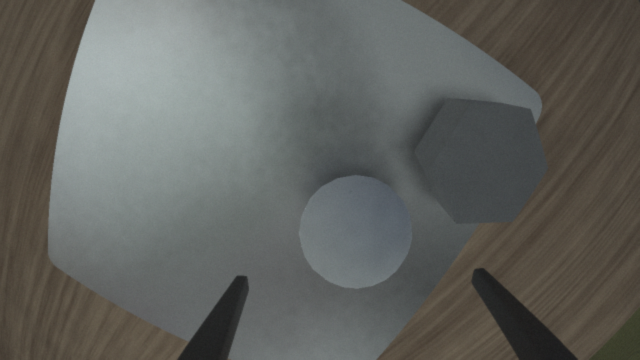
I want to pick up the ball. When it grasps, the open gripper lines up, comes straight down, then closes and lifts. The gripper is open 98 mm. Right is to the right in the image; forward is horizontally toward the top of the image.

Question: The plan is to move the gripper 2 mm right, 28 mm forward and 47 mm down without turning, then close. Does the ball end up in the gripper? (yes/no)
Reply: no

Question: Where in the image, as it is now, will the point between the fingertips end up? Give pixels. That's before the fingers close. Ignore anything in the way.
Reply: (360, 182)

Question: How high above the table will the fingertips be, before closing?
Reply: 41 mm

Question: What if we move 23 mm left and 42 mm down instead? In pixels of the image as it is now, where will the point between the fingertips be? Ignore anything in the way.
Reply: (312, 236)

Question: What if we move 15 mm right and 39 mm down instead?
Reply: (383, 239)
